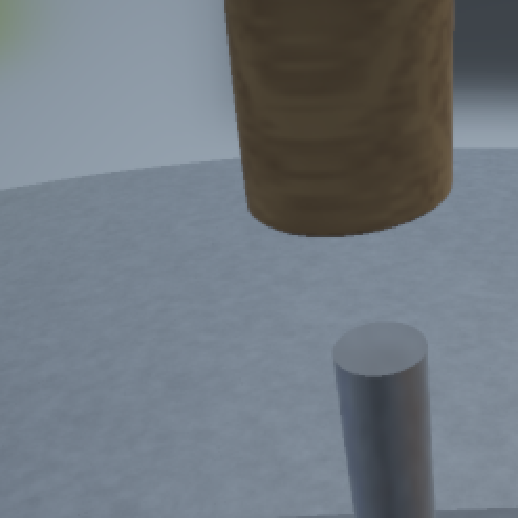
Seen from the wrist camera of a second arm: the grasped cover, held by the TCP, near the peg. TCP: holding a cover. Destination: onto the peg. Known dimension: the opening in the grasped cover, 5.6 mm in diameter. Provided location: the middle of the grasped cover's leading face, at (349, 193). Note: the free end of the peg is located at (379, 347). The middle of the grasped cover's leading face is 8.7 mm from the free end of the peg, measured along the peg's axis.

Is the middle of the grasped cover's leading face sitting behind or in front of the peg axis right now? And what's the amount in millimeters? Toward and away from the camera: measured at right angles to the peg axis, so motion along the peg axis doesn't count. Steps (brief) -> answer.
Leading end at (349, 193), peg at (379, 347)
Gap along the axis ≈ 8.7 mm
Pushed straight on, it lands at (361, 335)
Its miss has a component of 14.2 px away from the viewer
Scale that way ≈ 10.23 px/mm
Offset = 14.2 / 10.23 = 1.4 mm
Answer: Behind, 1.4 mm
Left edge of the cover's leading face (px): (248, 206)
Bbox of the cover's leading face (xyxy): [248, 155, 452, 239]
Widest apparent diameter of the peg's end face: 95 px
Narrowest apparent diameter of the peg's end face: 54 px
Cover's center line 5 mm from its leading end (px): (343, 101)
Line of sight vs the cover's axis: 66°
